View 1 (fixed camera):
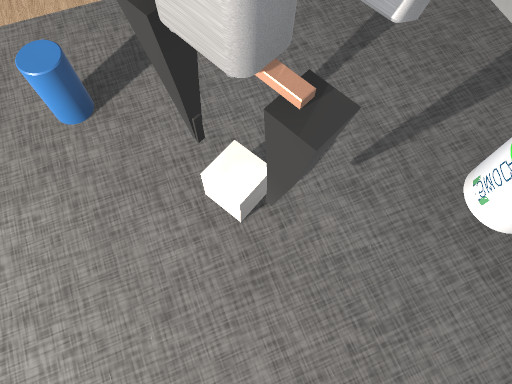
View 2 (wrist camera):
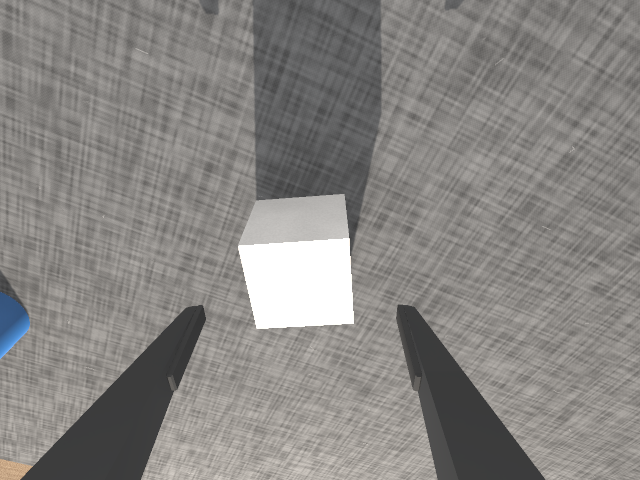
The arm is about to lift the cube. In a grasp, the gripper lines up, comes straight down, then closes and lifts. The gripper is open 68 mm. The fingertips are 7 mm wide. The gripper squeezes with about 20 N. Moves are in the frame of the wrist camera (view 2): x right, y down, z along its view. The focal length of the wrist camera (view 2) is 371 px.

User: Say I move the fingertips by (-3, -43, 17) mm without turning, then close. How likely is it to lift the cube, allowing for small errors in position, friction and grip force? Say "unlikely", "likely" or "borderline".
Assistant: unlikely

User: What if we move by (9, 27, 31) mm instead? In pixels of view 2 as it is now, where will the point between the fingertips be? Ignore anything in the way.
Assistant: (324, 360)

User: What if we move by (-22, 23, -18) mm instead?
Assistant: (225, 396)

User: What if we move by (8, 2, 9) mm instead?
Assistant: (321, 312)
